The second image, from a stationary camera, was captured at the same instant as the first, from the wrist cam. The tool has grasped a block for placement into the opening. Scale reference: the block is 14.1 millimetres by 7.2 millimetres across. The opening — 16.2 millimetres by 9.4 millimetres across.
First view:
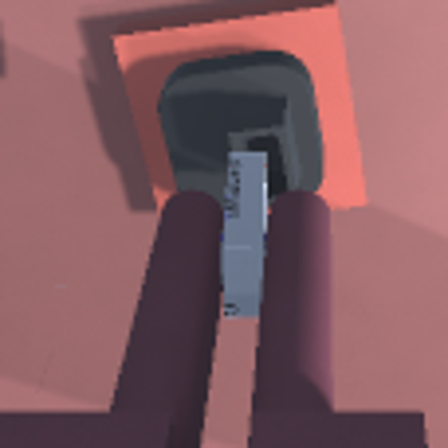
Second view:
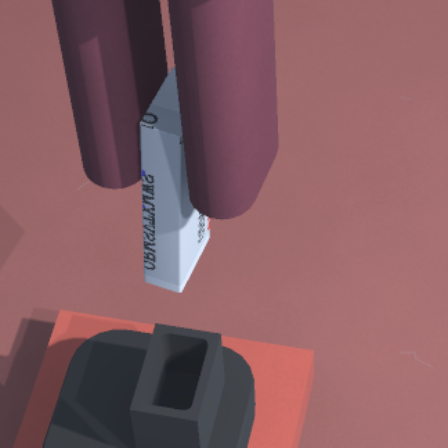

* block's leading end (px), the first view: (248,182)
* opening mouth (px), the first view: (264,167)
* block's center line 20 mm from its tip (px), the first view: (246,227)
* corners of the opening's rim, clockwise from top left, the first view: (237,139), (278,133), (289,195), (250,200)
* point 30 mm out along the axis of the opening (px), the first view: (256,235)
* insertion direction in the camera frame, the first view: [0.00, -0.49, 0.87]
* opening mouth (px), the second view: (176,371)
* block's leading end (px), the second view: (177,259)
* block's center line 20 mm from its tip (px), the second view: (176,185)
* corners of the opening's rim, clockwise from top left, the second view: (162,332), (209,339), (190,411), (141,403)
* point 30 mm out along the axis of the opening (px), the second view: (164,276)
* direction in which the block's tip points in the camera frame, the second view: [-0.02, 0.62, 0.78]
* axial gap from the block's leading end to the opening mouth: 23.3 mm
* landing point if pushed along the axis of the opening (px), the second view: (185,332)
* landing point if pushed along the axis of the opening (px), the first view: (255,133)
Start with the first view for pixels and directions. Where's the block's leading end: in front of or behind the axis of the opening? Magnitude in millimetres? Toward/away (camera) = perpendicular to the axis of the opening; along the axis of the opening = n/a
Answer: in front, 8.5 mm
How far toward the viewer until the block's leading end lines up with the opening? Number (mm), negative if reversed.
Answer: -8.5
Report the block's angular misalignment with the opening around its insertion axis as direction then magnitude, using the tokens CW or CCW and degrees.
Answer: CW 9
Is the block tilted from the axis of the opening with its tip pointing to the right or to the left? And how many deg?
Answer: left, 2 degrees
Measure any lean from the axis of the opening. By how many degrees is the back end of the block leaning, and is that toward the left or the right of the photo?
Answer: 2°, toward the right.
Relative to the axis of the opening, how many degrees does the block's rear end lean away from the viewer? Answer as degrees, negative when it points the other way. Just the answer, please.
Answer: -3
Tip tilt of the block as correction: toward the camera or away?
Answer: As correction, the tip should be tilted 3° toward the camera.
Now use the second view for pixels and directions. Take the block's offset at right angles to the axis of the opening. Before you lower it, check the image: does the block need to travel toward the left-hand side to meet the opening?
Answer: Yes
